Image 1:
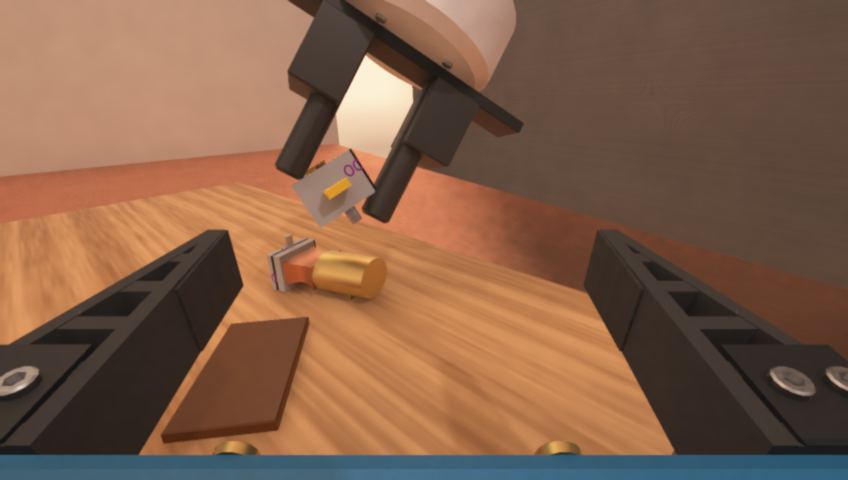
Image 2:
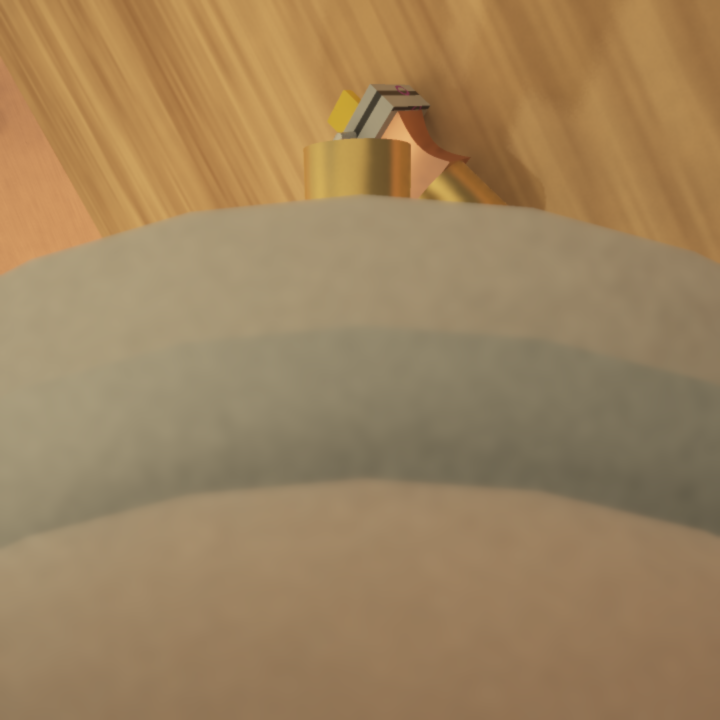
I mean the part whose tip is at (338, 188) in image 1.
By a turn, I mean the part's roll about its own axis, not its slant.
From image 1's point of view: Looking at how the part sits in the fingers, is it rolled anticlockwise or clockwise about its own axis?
Clockwise

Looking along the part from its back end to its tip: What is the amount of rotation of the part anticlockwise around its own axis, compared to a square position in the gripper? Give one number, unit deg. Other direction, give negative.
+30

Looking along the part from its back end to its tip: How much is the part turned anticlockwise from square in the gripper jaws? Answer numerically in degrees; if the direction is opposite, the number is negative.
+30
